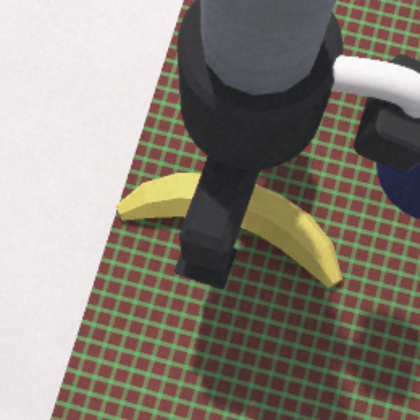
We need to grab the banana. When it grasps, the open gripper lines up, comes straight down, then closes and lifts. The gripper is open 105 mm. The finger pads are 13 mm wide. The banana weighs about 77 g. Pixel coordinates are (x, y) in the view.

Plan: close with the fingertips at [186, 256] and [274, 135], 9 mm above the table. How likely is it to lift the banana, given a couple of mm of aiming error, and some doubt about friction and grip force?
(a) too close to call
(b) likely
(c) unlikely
b
